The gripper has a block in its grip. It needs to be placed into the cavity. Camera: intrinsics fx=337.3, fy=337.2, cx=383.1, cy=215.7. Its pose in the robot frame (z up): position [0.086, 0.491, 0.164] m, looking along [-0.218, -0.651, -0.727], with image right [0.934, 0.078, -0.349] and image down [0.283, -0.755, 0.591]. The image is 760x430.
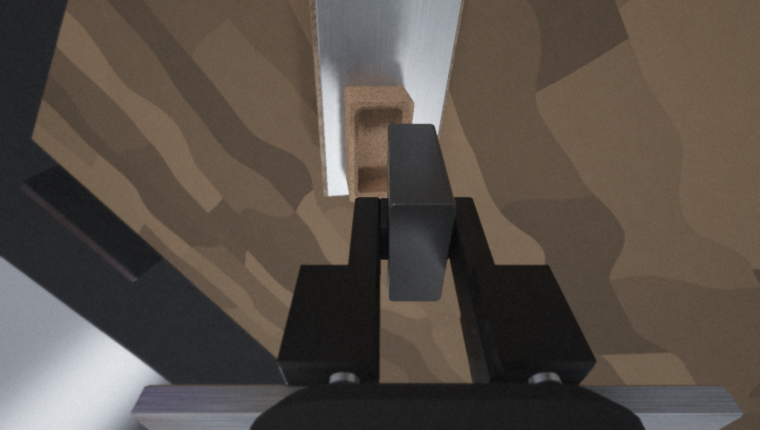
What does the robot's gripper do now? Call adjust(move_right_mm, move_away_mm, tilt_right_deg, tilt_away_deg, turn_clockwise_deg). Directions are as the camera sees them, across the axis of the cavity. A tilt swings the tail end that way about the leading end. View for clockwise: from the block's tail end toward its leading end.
adjust(-9.2, 1.5, 10, 5, 3)
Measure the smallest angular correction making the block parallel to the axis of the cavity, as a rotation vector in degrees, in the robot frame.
[0, 11, 0]
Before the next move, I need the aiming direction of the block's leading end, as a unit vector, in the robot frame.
[-0.35, -0.01, -0.94]
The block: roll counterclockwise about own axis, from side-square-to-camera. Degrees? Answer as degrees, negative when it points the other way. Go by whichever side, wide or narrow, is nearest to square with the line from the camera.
-8
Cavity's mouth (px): (379, 156)
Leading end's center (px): (408, 171)
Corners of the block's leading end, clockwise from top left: (387, 123), (435, 123), (426, 211), (386, 211)
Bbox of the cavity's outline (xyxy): [358, 110, 404, 195]
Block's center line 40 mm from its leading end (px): (416, 240)
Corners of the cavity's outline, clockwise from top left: (359, 111), (404, 110), (396, 193), (358, 195)
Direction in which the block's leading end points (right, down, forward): [0.00, -0.64, 0.77]
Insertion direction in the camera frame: [-0.19, -0.64, 0.74]
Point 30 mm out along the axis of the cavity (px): (393, 195)
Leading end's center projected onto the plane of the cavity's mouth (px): (397, 146)
